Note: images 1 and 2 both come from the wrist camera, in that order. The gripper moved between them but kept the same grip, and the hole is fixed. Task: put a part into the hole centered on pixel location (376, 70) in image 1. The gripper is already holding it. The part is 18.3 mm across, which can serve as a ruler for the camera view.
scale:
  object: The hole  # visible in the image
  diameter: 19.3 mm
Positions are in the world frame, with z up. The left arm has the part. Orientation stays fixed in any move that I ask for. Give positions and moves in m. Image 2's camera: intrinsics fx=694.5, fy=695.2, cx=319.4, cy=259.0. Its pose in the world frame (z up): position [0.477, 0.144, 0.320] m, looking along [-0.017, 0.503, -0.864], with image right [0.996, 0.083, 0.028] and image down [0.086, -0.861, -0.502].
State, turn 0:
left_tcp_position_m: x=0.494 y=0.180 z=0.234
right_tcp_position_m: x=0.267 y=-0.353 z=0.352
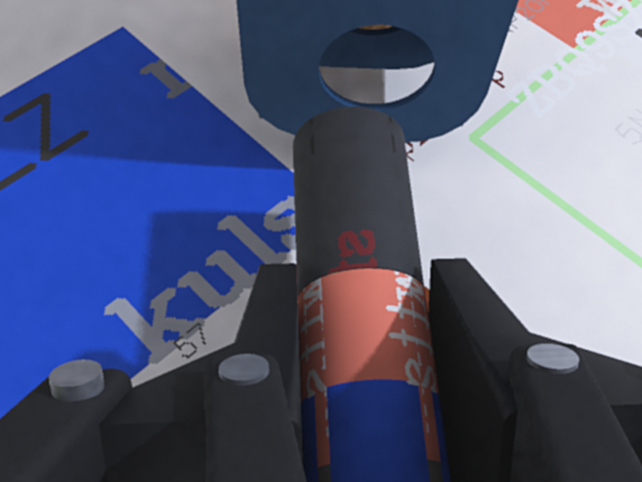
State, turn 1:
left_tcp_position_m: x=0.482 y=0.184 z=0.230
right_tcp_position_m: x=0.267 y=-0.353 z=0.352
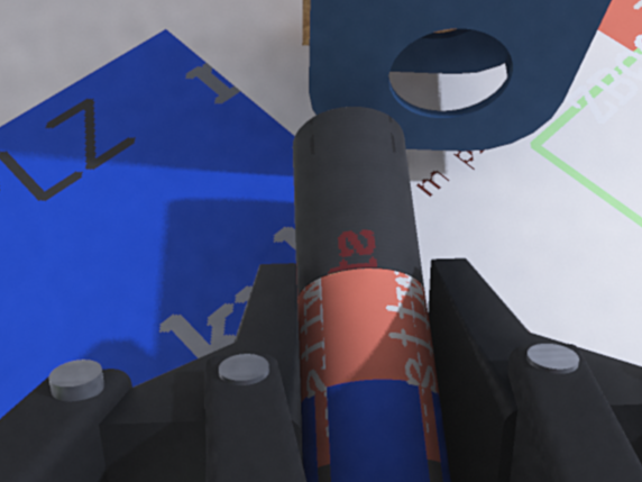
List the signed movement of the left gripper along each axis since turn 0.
x=-0.012 y=0.004 z=-0.004
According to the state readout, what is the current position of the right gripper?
x=0.267 y=-0.353 z=0.352
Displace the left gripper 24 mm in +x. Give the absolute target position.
x=0.506 y=0.184 z=0.230
